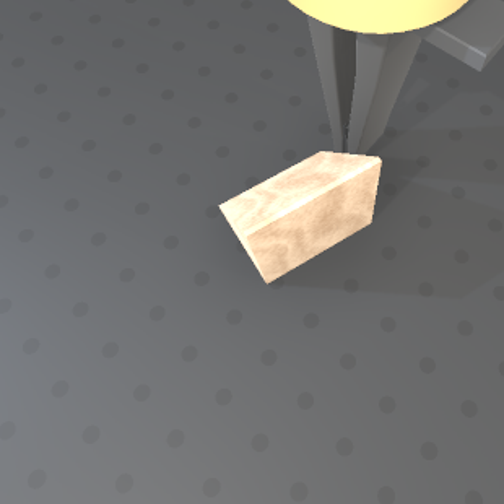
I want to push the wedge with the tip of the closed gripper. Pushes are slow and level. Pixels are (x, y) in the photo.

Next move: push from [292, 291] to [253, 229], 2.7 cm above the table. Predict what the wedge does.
It slides, and turns clockwise by about 35° (seen from above).

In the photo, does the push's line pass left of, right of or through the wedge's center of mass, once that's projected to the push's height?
Left of it

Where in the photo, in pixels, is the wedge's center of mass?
[300, 208]

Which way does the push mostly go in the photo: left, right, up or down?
up
